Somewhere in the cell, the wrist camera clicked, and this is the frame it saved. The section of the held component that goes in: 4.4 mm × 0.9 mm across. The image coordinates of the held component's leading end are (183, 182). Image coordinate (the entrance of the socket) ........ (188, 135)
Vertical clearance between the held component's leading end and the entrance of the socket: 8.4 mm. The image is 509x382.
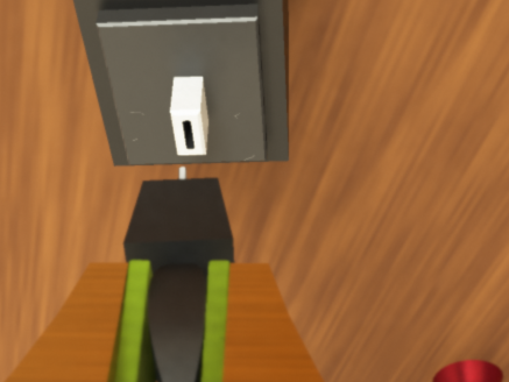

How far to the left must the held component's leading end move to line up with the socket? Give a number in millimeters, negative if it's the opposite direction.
-0.1
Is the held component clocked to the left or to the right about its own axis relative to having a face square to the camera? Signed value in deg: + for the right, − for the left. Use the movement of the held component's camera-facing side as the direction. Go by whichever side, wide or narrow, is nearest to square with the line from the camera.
-5
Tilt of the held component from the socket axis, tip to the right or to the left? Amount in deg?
3° left
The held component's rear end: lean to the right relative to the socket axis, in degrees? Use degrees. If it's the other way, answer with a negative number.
3
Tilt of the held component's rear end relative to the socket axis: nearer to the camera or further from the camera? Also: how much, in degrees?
10° nearer
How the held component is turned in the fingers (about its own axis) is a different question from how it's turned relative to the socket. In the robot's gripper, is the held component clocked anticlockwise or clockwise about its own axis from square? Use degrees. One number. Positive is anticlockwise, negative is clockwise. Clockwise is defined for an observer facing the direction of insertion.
0
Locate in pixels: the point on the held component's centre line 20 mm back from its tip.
(182, 290)
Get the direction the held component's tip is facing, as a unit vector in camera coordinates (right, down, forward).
[-0.05, -0.72, 0.69]
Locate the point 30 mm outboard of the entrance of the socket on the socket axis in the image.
(171, 322)
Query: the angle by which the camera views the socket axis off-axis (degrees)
41
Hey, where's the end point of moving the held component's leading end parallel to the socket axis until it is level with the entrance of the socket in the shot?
(187, 135)
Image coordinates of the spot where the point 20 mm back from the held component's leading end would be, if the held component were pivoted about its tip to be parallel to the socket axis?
(171, 311)
